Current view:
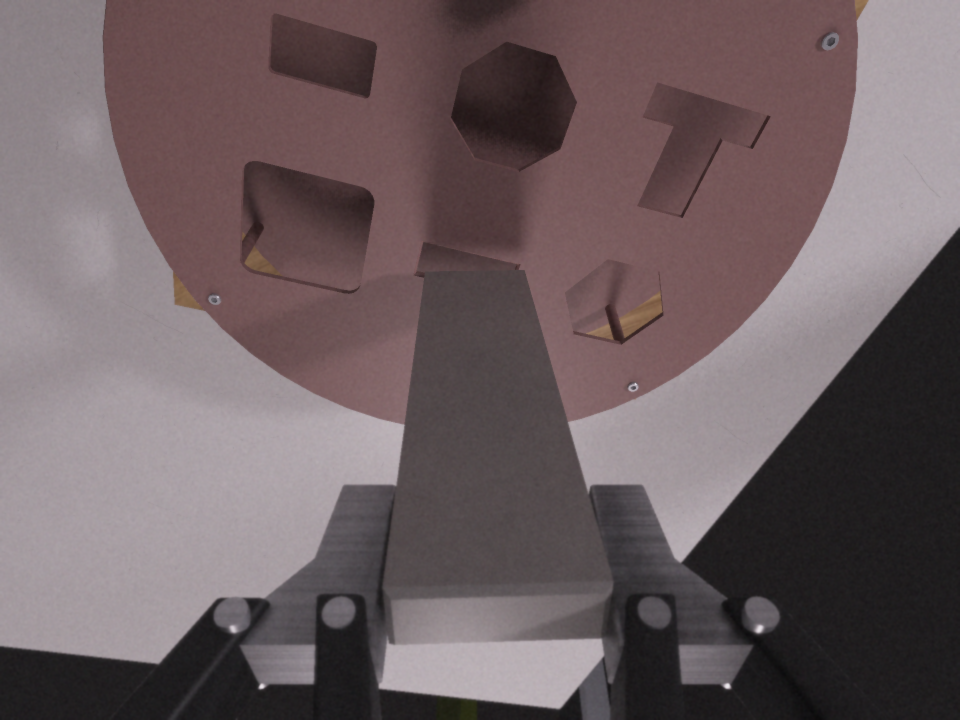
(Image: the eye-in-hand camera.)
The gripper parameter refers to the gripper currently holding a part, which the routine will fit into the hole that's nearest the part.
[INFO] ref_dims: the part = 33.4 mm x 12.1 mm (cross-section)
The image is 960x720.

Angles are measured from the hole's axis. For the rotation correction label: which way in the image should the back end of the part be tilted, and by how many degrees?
Left, 2°

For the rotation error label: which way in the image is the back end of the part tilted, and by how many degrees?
Right, 2°

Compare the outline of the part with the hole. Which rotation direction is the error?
Counterclockwise

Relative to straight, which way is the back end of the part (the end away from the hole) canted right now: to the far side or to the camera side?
Camera side

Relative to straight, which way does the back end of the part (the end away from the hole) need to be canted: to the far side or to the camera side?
Far side

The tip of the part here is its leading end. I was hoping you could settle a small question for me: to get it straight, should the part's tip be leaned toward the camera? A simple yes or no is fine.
Yes

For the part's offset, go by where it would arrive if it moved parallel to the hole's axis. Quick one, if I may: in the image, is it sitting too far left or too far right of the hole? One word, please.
right

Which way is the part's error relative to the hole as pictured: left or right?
Right
